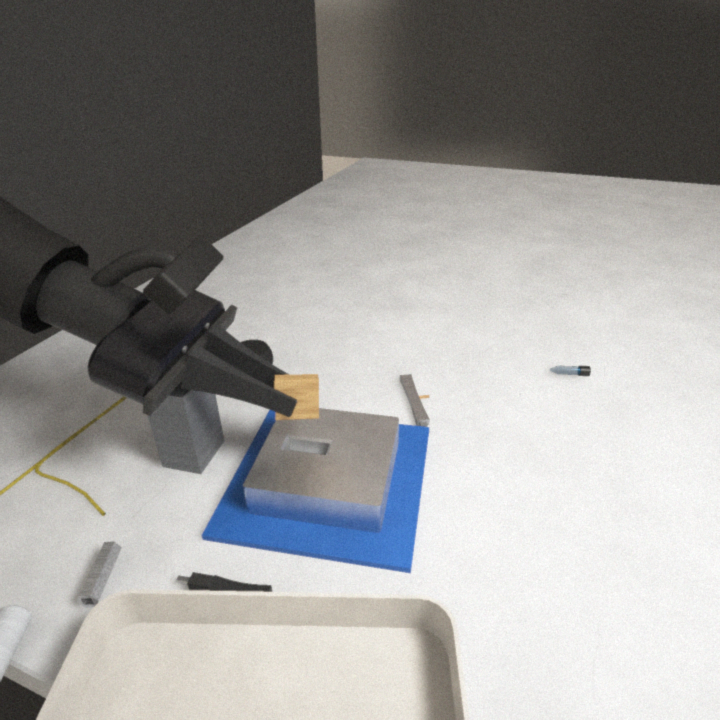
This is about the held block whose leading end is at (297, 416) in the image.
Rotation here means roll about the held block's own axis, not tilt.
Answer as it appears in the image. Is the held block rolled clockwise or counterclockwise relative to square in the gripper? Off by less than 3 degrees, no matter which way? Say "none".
counterclockwise
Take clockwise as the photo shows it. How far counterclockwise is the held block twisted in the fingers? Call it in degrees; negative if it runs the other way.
21.2
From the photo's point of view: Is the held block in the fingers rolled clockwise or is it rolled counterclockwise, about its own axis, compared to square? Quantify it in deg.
21.2 degrees counterclockwise
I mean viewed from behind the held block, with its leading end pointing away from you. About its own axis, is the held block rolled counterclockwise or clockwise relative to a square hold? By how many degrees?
21.2 degrees counterclockwise
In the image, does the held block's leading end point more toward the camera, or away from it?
away
